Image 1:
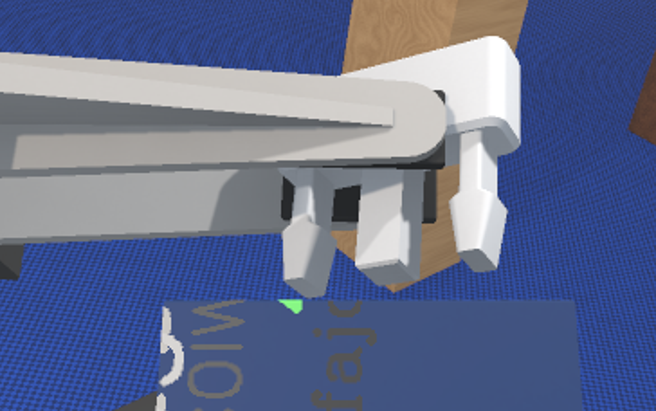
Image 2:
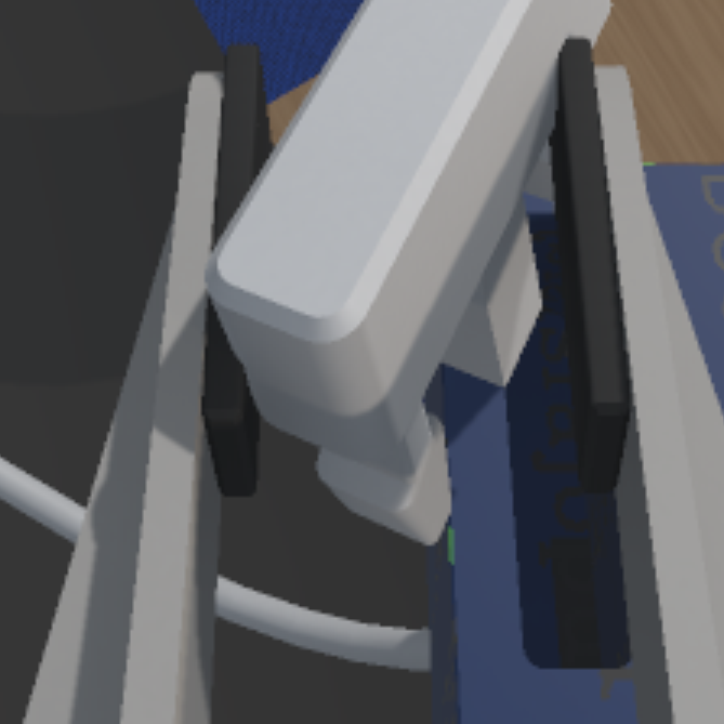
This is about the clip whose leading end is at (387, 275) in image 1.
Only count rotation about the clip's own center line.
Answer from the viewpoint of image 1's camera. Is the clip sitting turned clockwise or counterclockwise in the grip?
Counterclockwise

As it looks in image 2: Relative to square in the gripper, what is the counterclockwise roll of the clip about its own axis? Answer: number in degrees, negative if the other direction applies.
-27

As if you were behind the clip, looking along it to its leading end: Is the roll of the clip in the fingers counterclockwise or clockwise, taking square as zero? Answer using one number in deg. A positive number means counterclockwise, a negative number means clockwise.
-27

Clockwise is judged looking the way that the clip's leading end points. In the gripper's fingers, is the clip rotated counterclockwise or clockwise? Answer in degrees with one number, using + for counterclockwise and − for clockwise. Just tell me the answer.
-27

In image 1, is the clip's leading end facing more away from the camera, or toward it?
Toward
